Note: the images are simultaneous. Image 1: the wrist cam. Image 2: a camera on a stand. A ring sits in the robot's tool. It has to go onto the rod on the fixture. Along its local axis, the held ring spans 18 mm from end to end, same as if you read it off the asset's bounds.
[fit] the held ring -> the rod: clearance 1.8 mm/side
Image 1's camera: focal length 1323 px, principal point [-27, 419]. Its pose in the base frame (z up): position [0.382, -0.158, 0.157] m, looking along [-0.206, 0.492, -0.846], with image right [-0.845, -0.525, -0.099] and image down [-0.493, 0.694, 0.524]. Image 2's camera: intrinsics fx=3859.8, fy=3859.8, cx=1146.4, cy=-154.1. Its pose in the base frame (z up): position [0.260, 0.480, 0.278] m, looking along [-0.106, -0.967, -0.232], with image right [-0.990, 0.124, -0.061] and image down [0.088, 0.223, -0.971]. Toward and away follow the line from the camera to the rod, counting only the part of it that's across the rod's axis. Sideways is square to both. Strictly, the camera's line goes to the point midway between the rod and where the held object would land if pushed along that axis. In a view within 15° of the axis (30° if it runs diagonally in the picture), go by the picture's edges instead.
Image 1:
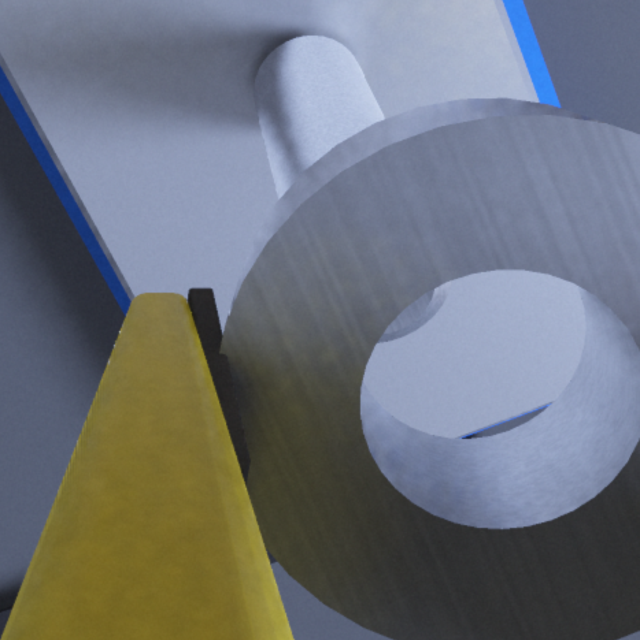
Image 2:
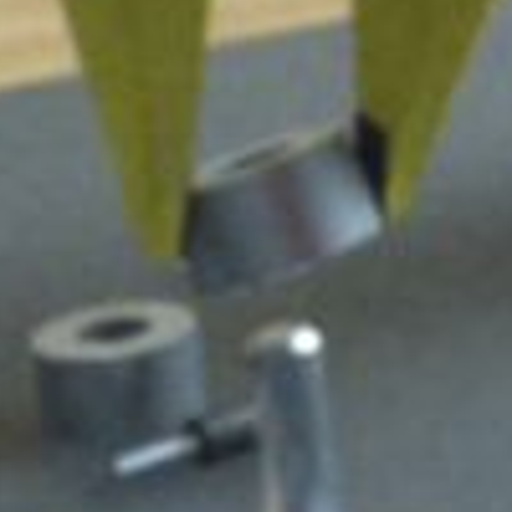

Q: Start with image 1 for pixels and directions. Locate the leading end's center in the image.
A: [466, 333]
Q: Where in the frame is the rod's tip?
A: [380, 288]
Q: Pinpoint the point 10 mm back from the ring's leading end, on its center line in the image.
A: [483, 369]
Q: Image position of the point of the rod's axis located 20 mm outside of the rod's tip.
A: [430, 425]
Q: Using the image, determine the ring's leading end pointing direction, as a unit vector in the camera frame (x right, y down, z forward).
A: [0.24, -0.28, 0.93]
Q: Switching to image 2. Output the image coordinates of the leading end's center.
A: [288, 260]
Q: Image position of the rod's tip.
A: [281, 333]
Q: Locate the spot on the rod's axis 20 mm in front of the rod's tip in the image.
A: [267, 217]
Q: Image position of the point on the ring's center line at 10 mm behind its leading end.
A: [266, 204]
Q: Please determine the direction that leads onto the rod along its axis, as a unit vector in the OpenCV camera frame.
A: [0.06, 0.97, 0.23]
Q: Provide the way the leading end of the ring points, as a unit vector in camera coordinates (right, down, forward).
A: [0.33, 0.94, 0.12]
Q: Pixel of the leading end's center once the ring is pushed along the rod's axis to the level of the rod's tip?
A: [296, 324]
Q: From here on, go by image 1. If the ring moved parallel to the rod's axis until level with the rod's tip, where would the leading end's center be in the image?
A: [435, 265]
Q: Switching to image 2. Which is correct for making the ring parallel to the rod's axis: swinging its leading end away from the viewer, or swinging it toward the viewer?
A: Away
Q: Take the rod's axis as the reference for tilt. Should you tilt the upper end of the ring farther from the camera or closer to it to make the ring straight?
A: closer
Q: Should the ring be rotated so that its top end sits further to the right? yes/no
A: yes
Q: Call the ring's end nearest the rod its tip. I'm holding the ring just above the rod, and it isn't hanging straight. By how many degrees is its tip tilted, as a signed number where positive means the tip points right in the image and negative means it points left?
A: 14°
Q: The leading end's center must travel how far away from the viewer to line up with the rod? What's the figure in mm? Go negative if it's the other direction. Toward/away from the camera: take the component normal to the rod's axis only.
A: -3.5
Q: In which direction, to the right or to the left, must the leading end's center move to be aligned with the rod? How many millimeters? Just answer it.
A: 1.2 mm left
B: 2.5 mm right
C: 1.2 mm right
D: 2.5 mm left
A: D
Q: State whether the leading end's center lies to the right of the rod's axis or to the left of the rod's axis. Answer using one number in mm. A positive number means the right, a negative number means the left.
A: 2.5
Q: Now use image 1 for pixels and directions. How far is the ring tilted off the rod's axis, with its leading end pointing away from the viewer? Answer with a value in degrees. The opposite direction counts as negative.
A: 17
